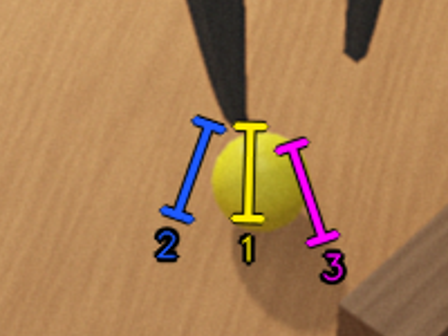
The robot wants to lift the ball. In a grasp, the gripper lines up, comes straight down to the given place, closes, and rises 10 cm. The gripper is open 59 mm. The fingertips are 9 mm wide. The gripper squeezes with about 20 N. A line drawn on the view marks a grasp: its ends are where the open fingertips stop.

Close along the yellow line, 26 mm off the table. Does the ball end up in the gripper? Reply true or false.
true
